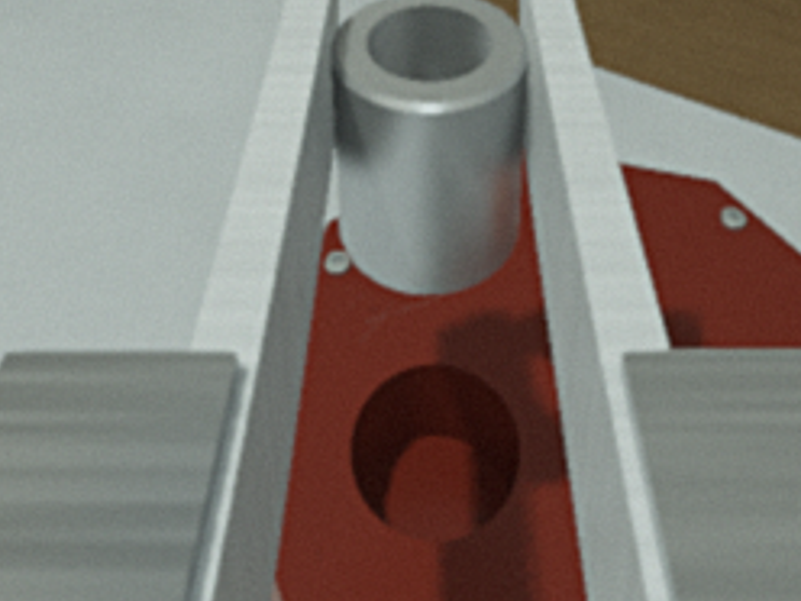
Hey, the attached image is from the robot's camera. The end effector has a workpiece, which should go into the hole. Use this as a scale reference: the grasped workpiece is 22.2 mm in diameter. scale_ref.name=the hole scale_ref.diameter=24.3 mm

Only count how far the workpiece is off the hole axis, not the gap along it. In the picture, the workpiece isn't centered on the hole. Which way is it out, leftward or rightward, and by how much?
Leftward, 1 mm

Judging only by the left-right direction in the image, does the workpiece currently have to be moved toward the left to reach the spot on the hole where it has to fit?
No
